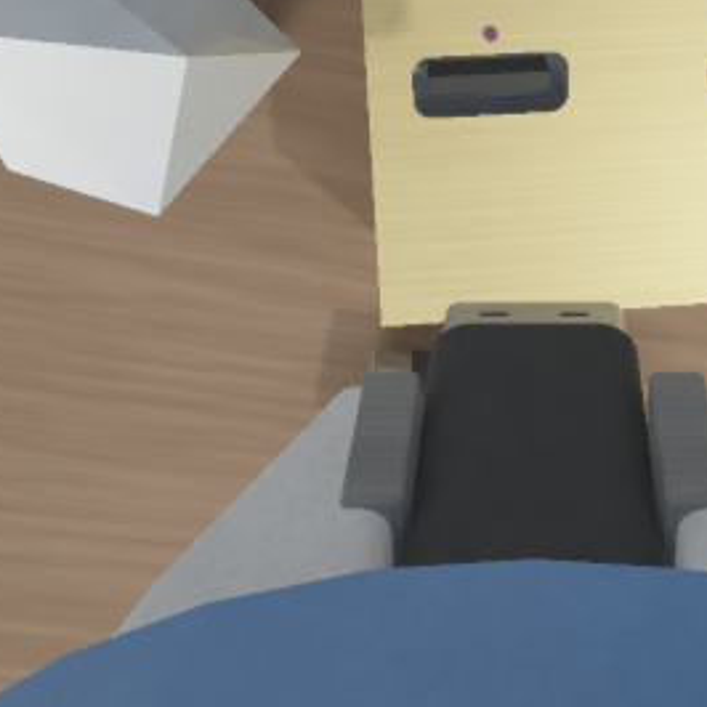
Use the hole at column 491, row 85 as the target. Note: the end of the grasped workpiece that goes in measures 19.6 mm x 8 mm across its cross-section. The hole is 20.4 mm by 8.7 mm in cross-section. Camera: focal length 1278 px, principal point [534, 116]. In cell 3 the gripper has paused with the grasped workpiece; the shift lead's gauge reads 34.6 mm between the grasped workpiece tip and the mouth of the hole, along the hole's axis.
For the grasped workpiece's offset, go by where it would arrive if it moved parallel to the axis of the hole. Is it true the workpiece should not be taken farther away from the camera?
Yes

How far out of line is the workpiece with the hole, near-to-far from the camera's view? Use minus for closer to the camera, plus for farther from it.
+14.4 mm

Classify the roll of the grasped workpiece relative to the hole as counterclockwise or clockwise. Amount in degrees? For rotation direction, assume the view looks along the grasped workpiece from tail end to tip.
0°

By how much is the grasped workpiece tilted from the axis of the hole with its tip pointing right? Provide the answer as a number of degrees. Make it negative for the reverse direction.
7

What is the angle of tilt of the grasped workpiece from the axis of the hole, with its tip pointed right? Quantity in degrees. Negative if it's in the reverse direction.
7

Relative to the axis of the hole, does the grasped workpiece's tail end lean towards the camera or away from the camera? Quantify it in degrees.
towards, 1°

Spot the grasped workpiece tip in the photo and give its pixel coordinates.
[534, 330]

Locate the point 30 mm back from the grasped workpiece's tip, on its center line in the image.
[534, 524]

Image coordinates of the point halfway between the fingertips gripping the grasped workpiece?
[534, 433]

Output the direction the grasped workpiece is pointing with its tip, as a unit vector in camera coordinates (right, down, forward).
[0.00, -0.42, 0.91]

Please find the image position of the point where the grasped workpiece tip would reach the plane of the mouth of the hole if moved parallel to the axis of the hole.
[501, 183]
